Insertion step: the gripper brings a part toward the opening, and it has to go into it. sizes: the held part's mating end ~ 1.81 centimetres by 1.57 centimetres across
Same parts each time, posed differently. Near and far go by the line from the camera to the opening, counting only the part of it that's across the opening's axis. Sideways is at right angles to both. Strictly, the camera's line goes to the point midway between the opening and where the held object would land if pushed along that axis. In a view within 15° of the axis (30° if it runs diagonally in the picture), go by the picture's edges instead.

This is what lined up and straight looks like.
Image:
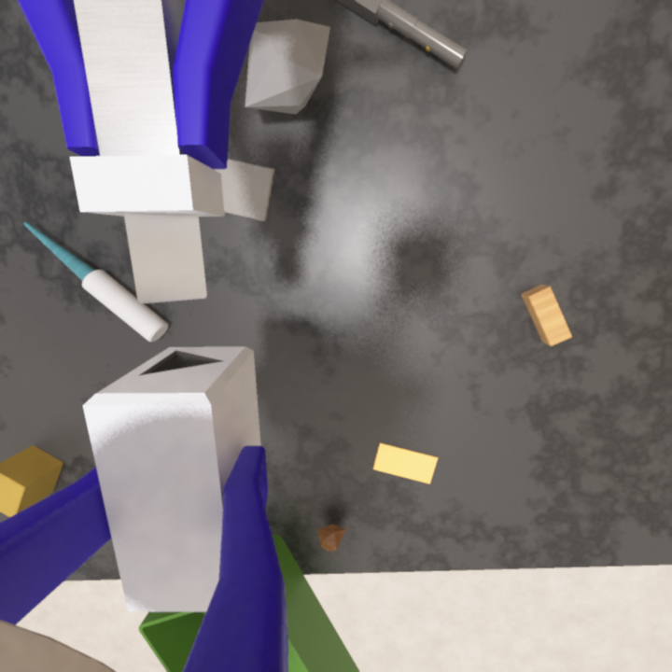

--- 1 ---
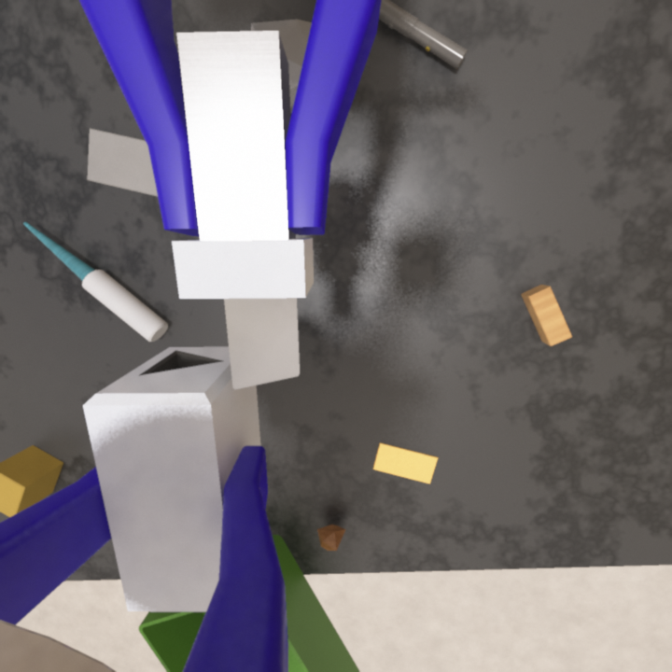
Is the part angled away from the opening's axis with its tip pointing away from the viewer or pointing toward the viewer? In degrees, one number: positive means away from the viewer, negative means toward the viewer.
+1
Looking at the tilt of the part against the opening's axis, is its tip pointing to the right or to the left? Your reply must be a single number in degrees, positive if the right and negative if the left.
0
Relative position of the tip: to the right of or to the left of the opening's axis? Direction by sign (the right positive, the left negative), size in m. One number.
+0.0219
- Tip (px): (261, 376)

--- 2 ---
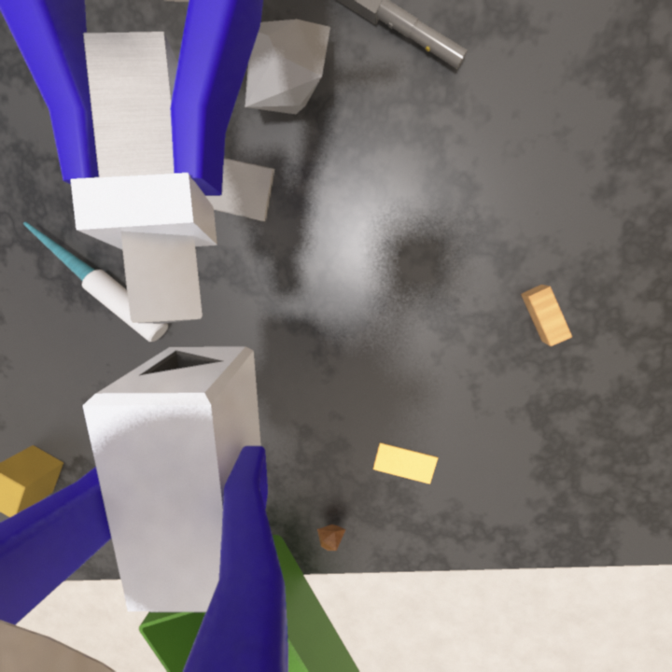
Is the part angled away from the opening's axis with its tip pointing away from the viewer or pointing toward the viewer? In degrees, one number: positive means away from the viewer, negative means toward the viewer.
-14
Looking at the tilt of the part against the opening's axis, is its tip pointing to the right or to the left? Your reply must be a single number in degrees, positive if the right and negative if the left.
-2
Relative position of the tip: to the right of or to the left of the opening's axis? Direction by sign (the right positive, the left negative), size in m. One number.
-0.0028
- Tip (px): (165, 321)

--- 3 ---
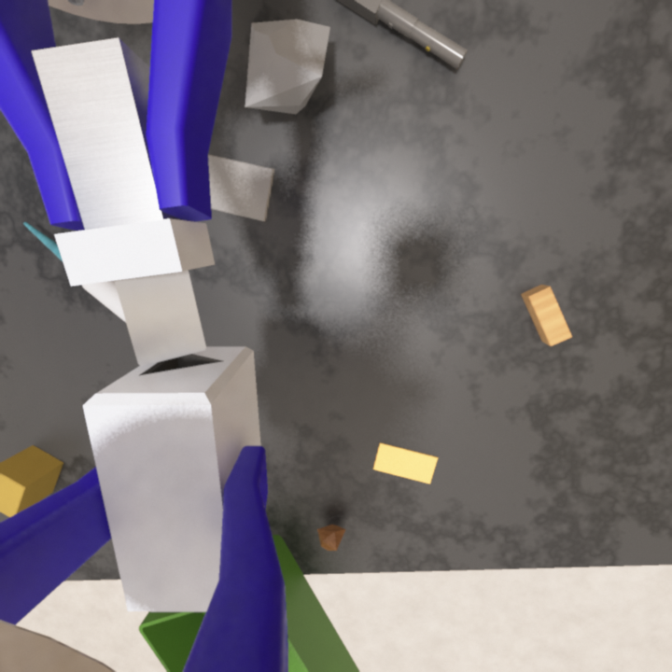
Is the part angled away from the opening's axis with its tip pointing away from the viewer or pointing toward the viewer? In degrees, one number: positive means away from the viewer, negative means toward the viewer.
-3
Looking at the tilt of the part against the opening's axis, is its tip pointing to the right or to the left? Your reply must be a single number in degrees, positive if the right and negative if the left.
+6
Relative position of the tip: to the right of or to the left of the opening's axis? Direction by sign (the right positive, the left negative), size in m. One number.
-0.0021
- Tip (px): (172, 354)

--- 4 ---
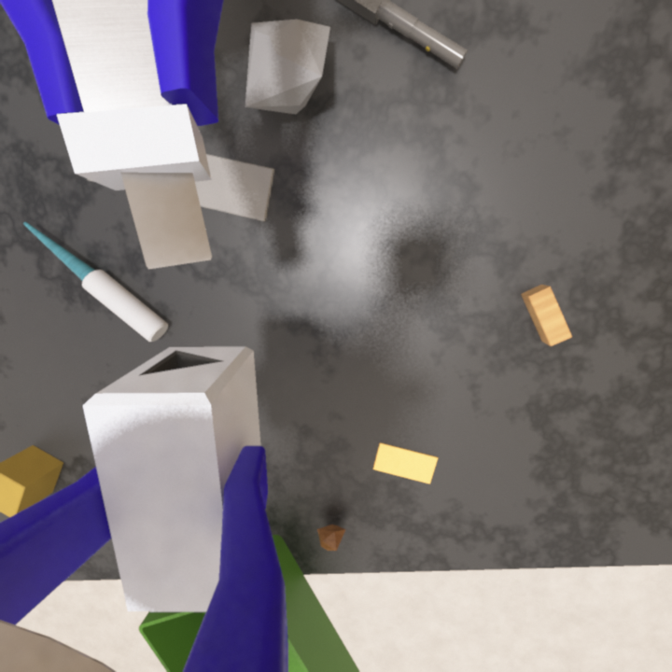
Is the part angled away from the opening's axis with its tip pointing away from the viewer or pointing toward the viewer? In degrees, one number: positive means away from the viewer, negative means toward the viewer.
-3
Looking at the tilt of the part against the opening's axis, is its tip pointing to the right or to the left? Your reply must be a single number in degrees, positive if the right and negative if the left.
+7
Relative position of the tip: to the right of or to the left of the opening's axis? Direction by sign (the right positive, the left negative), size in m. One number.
+0.0021
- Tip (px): (175, 265)

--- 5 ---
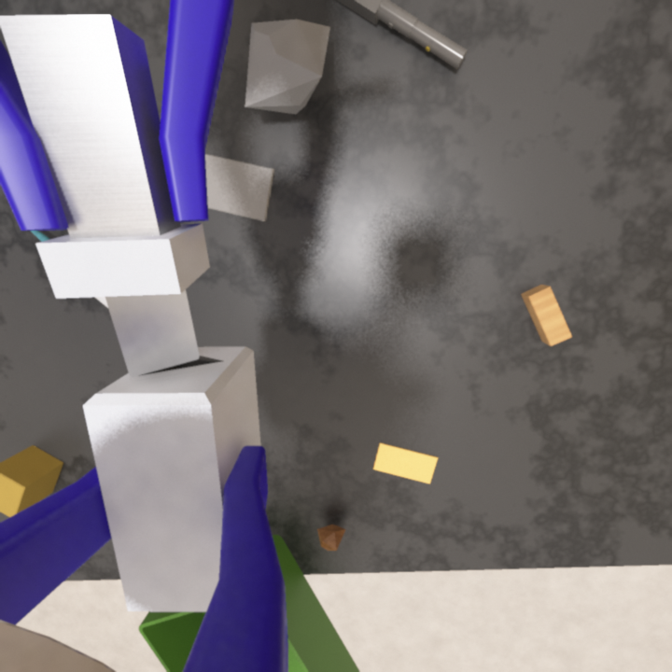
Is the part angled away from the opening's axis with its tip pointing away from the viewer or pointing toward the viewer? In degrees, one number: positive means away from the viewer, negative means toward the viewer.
+9
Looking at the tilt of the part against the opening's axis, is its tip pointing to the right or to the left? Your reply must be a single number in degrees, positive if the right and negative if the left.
+5
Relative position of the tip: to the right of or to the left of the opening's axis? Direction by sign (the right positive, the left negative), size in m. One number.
-0.0047
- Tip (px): (163, 360)

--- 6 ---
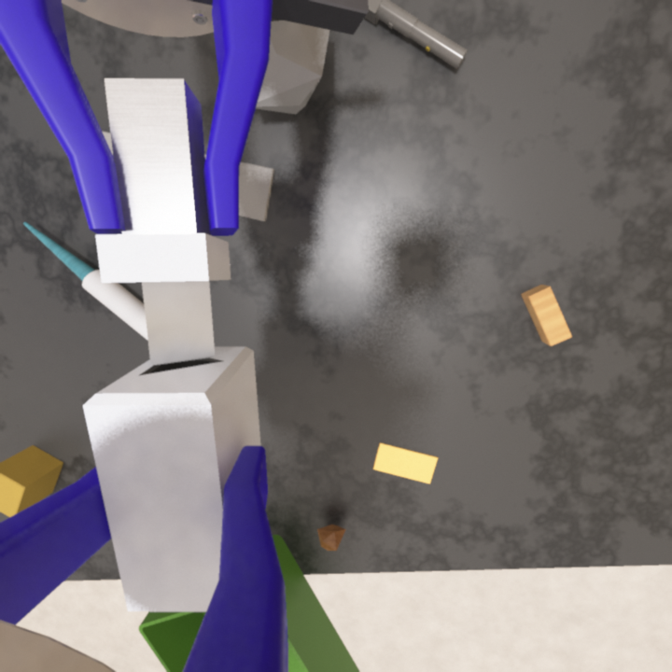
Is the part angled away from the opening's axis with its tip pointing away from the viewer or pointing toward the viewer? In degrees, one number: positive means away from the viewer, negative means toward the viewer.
-5
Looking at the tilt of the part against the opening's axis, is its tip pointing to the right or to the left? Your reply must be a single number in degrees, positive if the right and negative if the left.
-2
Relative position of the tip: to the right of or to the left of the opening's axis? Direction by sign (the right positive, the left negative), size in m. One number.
+0.0002
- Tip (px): (181, 358)

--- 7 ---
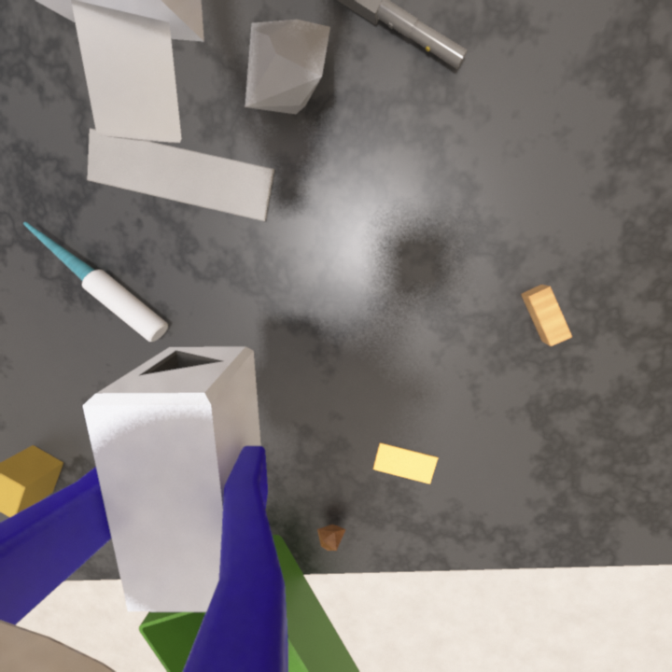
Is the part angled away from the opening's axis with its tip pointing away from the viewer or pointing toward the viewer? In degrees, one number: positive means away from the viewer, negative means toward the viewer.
+11
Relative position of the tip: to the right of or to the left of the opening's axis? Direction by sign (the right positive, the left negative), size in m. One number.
-0.0026
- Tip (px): (139, 139)
